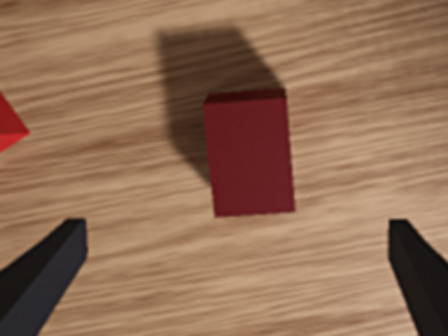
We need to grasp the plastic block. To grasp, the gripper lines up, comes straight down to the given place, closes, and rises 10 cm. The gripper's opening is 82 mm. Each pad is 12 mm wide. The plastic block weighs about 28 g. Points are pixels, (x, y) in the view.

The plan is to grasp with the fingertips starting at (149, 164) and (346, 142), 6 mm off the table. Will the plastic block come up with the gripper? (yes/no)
yes
